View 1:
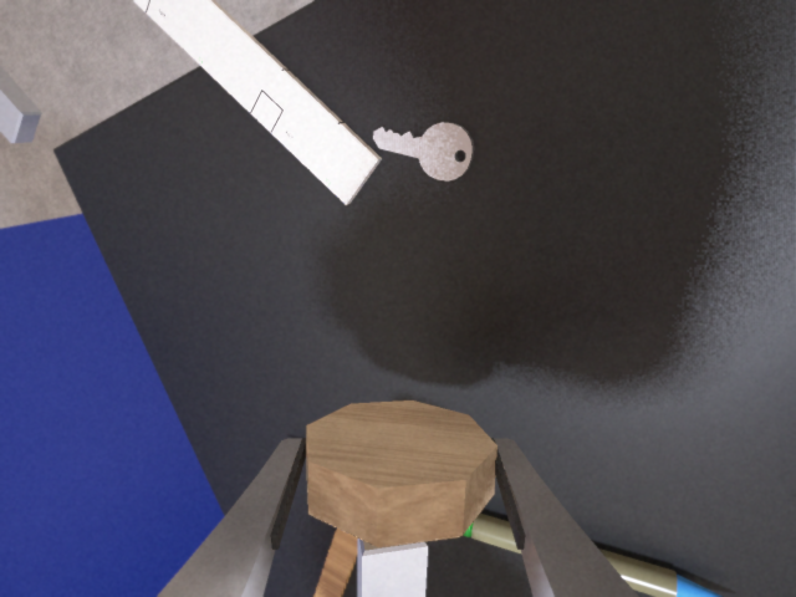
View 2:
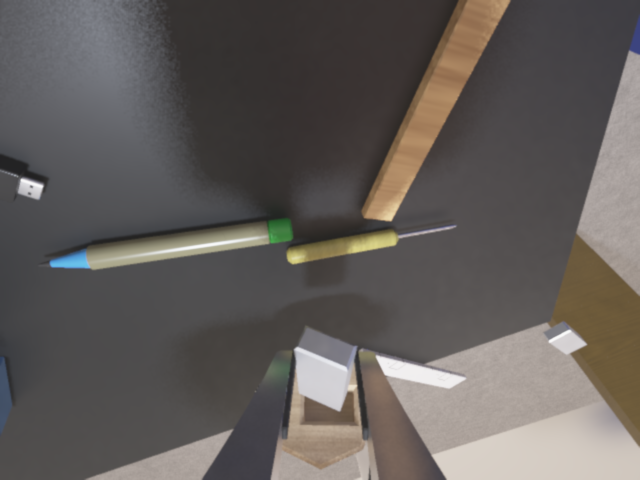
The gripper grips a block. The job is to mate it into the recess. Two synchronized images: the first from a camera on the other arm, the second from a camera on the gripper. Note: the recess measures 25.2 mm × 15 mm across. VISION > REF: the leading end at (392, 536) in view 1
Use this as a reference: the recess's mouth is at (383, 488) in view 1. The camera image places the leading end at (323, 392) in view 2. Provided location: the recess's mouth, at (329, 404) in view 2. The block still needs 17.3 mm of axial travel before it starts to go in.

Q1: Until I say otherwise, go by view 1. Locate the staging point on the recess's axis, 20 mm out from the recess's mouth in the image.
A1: (381, 548)
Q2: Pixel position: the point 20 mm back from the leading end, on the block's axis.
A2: (390, 587)
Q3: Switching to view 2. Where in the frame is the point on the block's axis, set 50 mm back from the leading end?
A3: (325, 348)
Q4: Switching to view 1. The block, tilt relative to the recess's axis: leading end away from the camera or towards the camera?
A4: Towards
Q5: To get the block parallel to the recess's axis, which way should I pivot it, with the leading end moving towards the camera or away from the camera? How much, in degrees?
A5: Away, 7°
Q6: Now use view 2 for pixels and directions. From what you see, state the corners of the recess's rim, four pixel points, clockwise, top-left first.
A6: (304, 388), (353, 388), (354, 421), (303, 420)
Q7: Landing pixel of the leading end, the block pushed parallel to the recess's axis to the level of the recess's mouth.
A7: (323, 398)
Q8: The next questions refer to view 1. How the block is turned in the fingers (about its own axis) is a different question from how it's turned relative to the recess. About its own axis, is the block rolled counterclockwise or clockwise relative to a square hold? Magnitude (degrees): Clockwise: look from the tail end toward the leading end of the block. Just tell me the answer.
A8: Clockwise, 22°
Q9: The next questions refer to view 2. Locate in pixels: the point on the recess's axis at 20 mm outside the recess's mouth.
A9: (329, 397)
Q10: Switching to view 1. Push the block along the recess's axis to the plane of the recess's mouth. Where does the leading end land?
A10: (393, 484)
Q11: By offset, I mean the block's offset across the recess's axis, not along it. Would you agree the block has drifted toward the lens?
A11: No
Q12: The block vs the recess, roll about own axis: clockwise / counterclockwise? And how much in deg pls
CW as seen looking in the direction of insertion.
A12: Clockwise, 22°
